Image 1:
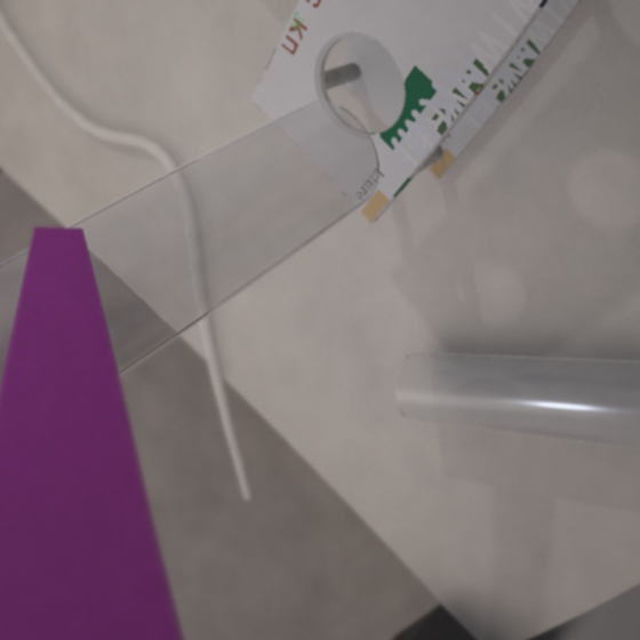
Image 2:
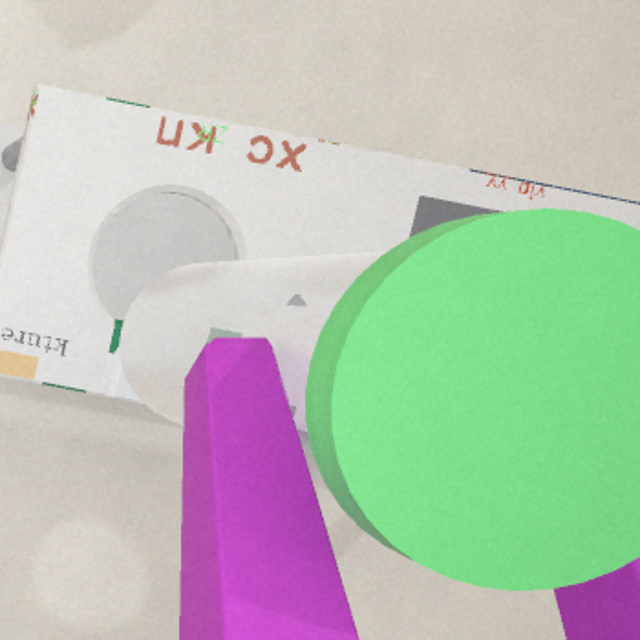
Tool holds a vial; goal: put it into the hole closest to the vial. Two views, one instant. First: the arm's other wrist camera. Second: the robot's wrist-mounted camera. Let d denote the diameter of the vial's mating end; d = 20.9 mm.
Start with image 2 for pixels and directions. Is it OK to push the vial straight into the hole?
Not yet. Swing the vial's back end 5° away from the camera, pivoting on its leading end. Shift the vial 10.8 mm up in the image and 2.8 mm away from the camera. Then push it straight in.
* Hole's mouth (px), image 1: (358, 86)
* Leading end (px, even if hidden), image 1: (333, 154)
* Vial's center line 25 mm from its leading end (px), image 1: (244, 208)
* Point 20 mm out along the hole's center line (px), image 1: (305, 106)
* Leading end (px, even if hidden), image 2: (200, 344)
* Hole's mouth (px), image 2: (167, 265)
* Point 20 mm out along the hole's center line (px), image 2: (215, 261)
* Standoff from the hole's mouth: 23.7 mm
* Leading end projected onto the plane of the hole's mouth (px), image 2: (145, 339)
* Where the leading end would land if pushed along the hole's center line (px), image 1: (394, 124)

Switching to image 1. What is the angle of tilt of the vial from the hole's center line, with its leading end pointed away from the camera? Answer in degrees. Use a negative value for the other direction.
-3

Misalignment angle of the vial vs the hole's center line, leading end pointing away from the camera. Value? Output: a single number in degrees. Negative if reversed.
-3
